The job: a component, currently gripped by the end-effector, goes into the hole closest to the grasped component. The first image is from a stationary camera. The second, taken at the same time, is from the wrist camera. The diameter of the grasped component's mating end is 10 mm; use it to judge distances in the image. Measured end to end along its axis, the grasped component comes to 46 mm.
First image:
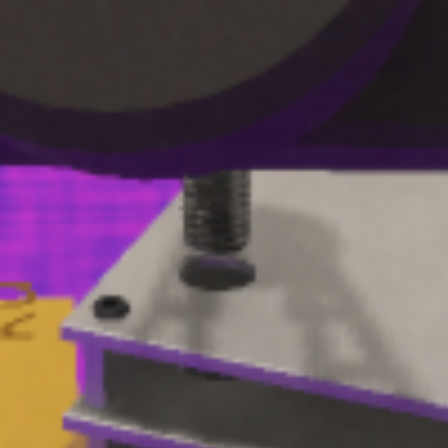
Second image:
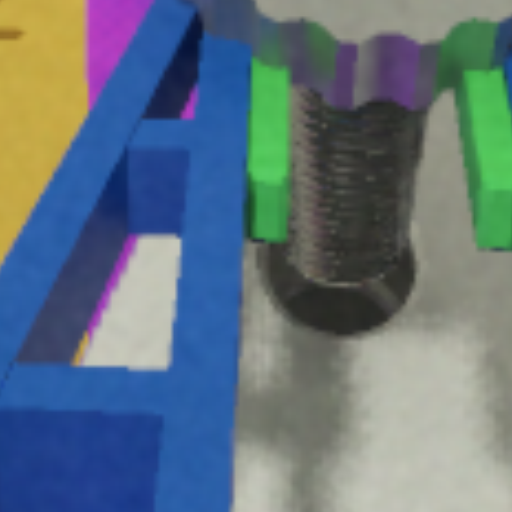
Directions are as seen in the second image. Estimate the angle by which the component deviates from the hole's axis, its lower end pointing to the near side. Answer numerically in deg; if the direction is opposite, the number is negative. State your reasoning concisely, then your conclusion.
If it were straight, the component would be seen about 25° from end-on
It's seen about 26° from end-on
Its rear end leans 26 - 25 = 1° to the far side, so its lower end points to the near side
Answer: 1
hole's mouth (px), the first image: (218,269)
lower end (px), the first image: (216,242)
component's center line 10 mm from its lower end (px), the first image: (216,181)
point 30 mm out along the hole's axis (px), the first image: (216,83)
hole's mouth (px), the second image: (341,258)
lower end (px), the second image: (341,227)
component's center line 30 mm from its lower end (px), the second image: (362,9)
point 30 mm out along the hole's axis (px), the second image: (362,53)
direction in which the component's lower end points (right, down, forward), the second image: [0.02, 0.62, 0.79]
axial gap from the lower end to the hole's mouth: 4.1 mm
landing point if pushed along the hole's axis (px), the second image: (339,251)
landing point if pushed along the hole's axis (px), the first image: (217,267)
